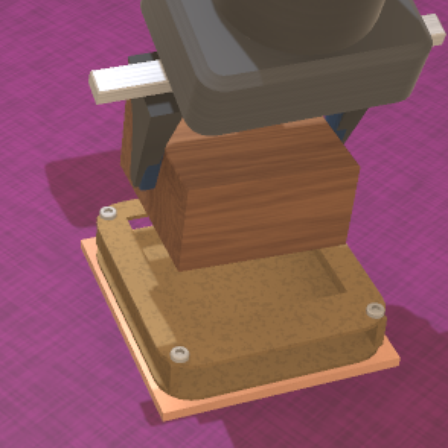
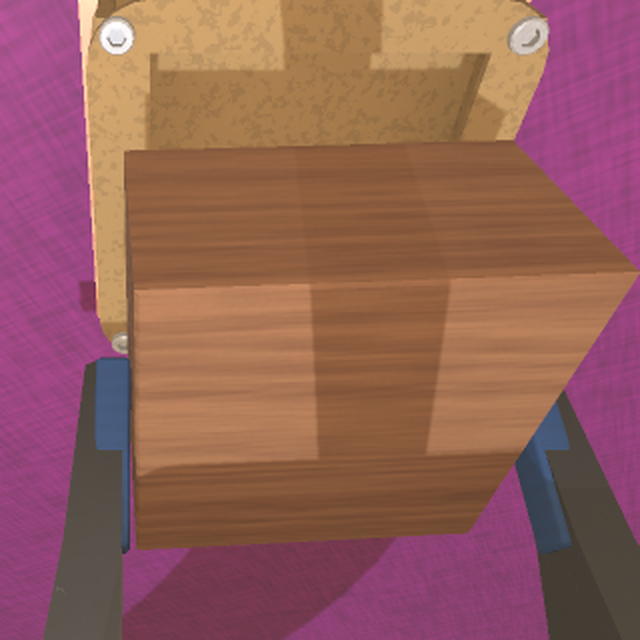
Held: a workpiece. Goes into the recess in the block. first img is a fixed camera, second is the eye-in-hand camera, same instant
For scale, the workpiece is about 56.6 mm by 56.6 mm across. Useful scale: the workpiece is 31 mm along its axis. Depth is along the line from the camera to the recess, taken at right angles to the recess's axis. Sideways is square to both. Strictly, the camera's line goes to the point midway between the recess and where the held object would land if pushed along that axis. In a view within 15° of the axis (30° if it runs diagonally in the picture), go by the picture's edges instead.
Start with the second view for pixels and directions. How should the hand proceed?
Tilt the workpiece's back end 3 deg left, pivoting on its leading end. Move the workpiece 5.2 mm right and 1.3 mm toward the camera. Then guide it straight in.
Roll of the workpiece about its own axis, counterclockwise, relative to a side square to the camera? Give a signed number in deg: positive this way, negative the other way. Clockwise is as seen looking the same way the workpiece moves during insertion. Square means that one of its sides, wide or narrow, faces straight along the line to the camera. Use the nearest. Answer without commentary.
-22
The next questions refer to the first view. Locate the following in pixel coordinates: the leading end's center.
(229, 204)
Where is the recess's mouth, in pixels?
(234, 253)
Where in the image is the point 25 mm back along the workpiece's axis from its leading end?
(238, 142)
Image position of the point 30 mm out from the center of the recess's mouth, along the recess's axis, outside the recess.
(240, 184)
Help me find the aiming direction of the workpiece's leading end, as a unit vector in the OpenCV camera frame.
[-0.08, 0.83, 0.55]
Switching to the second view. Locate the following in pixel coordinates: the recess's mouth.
(293, 198)
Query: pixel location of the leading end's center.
(289, 292)
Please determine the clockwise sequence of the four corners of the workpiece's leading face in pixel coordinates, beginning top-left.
(123, 148), (511, 138), (405, 392), (128, 404)
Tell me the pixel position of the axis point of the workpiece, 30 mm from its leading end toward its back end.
(336, 432)
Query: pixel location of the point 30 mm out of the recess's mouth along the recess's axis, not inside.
(324, 299)
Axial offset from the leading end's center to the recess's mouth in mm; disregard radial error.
24.8 mm
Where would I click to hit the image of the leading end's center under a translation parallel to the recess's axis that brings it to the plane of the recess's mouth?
(269, 211)
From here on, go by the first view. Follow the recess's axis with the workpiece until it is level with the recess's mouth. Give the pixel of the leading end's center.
(225, 262)
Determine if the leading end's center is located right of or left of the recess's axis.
Left
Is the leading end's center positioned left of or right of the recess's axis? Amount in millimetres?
Left, 2.7 mm
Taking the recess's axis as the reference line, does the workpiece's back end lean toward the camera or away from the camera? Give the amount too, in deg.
Away, 2 deg
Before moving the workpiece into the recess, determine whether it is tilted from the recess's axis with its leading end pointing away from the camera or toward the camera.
Toward
